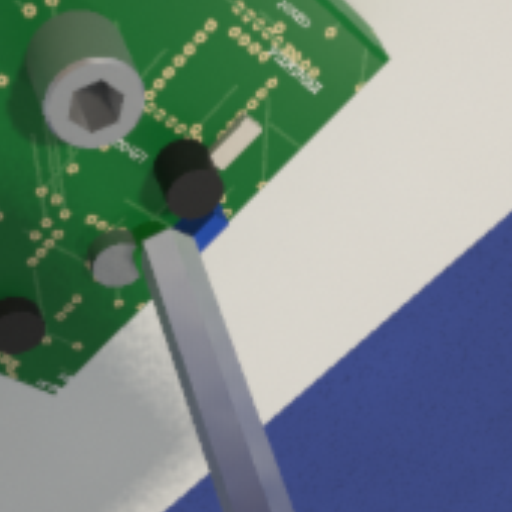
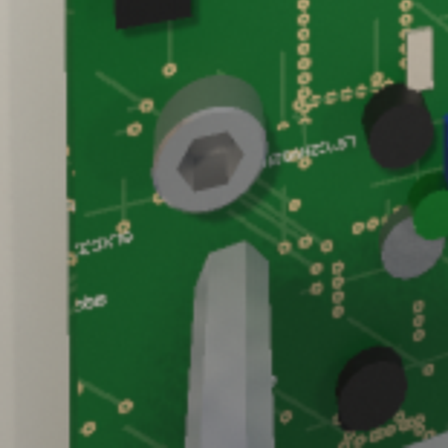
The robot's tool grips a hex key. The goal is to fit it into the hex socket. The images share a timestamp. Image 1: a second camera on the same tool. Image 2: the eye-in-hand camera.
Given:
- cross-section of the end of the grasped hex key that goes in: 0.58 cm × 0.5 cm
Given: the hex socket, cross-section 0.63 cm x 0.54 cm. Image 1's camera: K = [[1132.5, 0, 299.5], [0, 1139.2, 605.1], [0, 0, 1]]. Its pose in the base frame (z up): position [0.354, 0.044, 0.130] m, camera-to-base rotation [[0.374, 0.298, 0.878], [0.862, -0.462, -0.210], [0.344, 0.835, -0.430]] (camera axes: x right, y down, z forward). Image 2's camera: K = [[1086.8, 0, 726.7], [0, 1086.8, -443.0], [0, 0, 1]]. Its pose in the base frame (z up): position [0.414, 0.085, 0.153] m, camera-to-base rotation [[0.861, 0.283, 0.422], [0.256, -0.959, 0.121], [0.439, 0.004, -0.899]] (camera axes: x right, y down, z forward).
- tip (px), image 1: (166, 249)
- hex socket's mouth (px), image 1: (96, 106)
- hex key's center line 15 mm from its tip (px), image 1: (207, 367)
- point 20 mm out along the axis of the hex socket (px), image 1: (152, 243)
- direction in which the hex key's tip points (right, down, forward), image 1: [-0.30, -0.84, 0.44]
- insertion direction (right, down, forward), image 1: [-0.34, -0.84, 0.43]
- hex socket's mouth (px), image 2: (210, 161)
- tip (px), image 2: (232, 271)
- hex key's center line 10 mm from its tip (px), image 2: (230, 353)
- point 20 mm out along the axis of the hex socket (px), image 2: (213, 278)
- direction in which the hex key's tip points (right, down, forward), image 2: [-0.41, -0.03, 0.91]
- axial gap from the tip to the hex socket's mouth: 20 mm
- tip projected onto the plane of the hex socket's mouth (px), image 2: (226, 154)
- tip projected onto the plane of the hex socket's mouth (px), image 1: (109, 110)
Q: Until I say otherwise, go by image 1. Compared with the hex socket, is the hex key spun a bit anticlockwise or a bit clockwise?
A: anticlockwise
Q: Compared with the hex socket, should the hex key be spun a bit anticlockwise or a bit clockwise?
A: clockwise
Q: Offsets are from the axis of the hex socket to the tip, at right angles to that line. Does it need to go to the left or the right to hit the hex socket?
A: left
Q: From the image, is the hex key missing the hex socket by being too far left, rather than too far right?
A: No
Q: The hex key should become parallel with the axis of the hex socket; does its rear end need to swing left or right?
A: right
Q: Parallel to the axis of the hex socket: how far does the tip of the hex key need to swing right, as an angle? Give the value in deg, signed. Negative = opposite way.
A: -3
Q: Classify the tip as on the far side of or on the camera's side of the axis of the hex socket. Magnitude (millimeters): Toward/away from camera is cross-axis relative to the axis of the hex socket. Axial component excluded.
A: 1 mm to the far side
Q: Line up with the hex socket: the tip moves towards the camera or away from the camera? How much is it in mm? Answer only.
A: 1 mm towards
